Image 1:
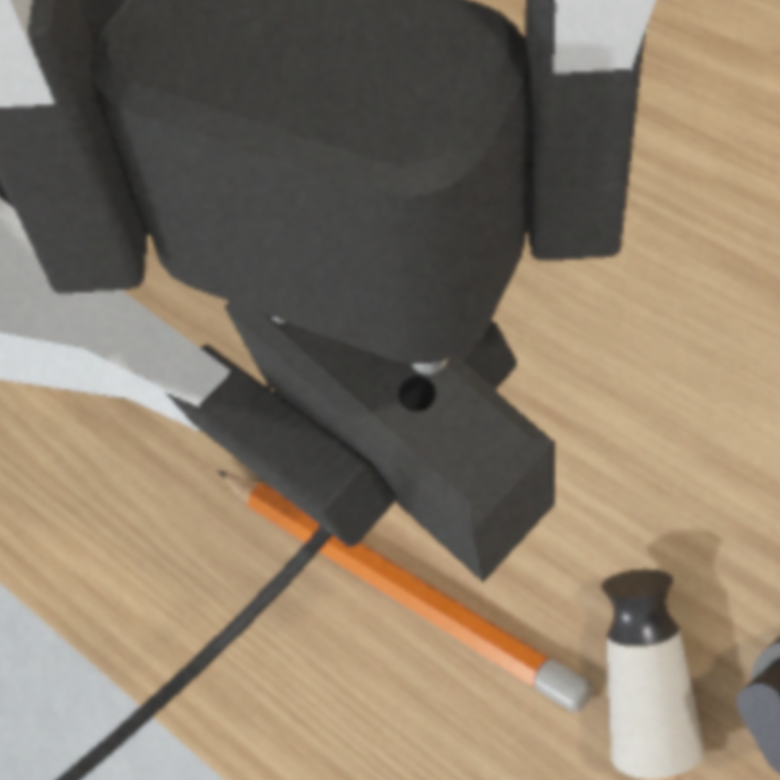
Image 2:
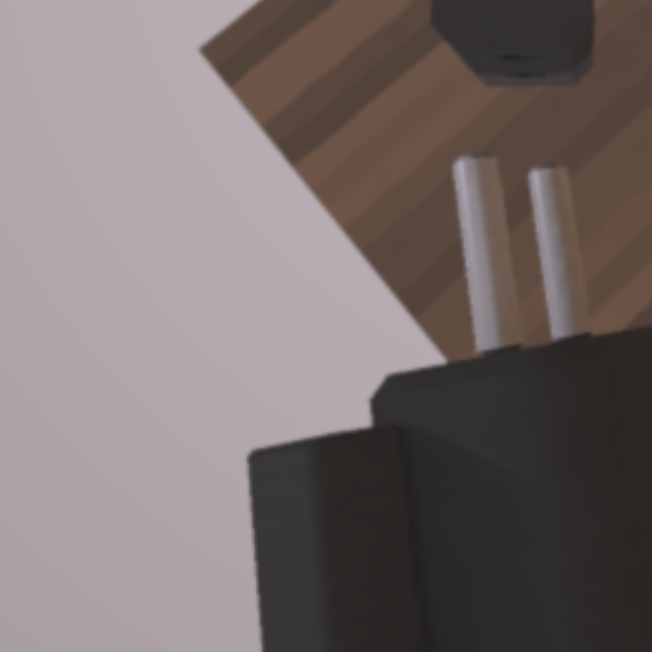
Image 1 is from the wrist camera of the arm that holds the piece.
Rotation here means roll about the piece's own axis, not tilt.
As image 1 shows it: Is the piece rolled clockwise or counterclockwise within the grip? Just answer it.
clockwise

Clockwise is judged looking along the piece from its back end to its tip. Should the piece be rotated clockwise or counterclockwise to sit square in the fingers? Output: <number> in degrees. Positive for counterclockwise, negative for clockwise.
27

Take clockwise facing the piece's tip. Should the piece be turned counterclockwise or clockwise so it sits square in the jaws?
clockwise
